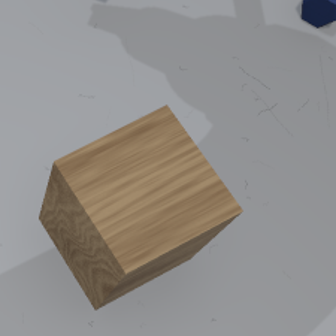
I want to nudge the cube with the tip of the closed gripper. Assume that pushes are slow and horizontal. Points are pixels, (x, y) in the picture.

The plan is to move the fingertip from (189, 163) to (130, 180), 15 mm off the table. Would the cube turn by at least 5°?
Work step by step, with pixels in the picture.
In the picture, it goes mostly left.
The center of mass is at (128, 215). Projected to the push's height, it's at (121, 226).
The push's line passes above the center of mass.
Pushing left, above the center of mass, turns it counterclockwise.
Answer: Yes.
